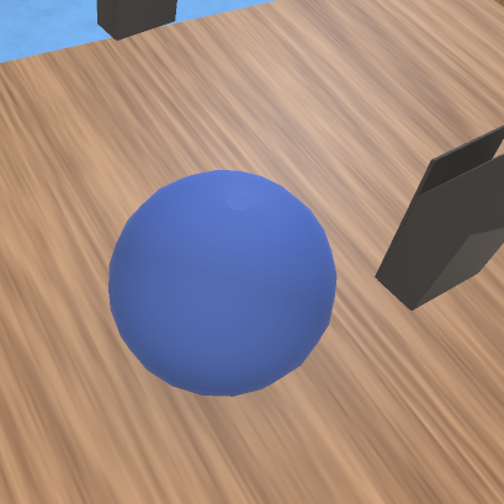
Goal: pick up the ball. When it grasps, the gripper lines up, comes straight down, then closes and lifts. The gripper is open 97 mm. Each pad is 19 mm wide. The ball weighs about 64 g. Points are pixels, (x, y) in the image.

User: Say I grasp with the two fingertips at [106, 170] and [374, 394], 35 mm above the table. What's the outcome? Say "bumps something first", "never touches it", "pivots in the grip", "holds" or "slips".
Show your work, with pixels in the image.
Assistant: Way in: clear.
The fingers overlap it by 24 mm from their tips.
Width at the pads: 57 mm
Once gripped, the pads press on it about 10° from head-on.
Weight: about 64 g
Center of mass: [219, 284], 1 mm horizontally from the middle of where it's gripped
The pads can hold that.
Answer: holds
